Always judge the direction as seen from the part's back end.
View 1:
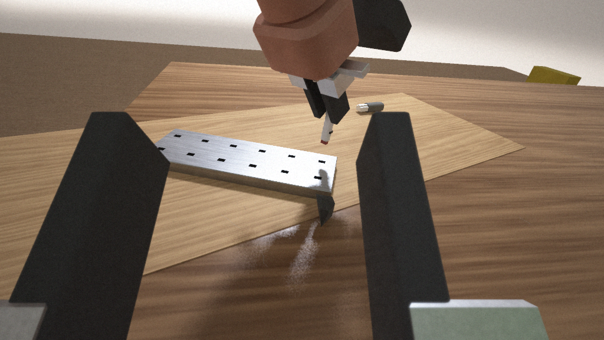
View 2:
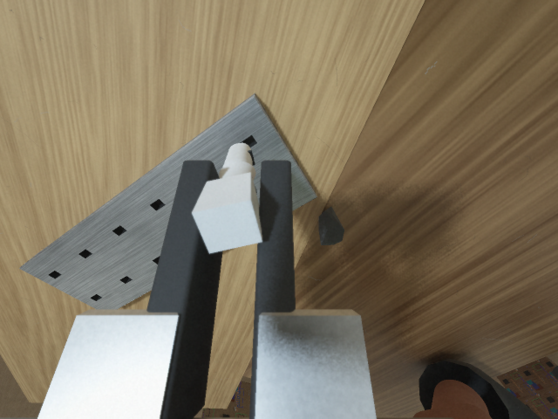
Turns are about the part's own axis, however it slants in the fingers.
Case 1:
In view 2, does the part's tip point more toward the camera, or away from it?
Away
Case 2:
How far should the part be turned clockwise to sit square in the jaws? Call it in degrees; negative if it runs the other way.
10
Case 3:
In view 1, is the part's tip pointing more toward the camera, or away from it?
Away
